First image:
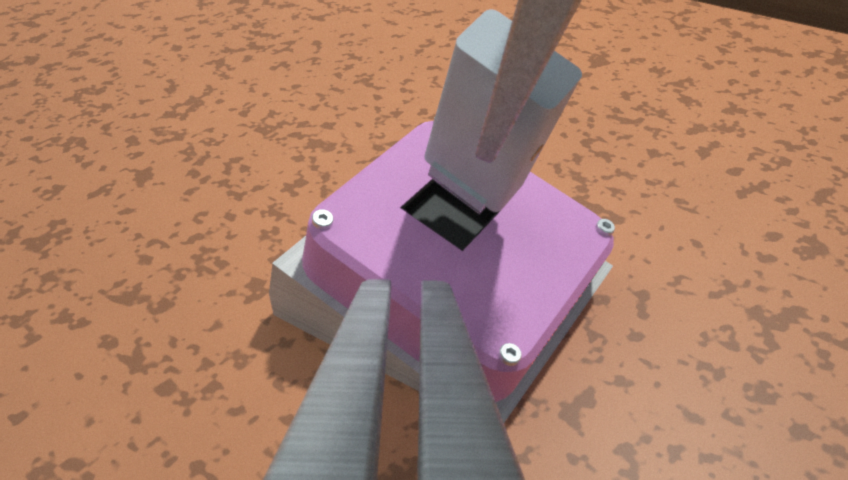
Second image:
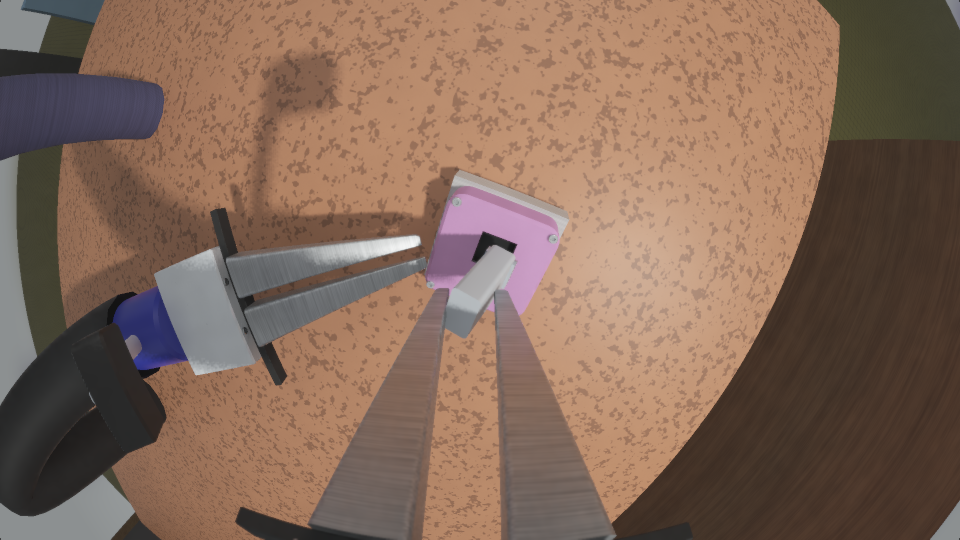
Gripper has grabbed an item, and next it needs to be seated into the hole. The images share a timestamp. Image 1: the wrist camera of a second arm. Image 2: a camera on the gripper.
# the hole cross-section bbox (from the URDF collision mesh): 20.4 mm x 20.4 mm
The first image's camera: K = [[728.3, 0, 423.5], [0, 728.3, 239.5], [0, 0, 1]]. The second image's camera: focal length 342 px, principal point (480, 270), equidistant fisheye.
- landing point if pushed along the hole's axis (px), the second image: (502, 256)
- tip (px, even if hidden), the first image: (469, 180)
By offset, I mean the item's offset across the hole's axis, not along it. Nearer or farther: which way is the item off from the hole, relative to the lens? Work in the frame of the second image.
Farther
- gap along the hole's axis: 8.2 mm
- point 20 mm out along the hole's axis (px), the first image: (470, 159)
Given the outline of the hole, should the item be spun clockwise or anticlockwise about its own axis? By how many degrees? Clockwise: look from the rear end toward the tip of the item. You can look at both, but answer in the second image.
0°
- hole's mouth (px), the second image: (493, 252)
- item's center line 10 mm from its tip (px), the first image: (477, 162)
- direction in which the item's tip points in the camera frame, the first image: [-0.15, 0.43, 0.89]
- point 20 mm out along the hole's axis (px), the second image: (489, 269)
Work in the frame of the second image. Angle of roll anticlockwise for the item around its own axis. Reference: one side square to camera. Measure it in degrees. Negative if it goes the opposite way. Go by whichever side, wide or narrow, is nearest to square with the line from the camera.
12
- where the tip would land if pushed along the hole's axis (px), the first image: (461, 199)
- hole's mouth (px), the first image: (451, 208)
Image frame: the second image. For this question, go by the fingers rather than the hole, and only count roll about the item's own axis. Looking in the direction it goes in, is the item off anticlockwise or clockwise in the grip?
clockwise
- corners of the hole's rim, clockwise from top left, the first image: (403, 207), (442, 172), (498, 210), (461, 248)
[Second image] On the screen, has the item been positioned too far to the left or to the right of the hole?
It has been positioned too far to the right.
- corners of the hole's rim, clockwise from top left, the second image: (483, 232), (515, 244), (503, 272), (472, 260)
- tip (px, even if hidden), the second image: (500, 262)
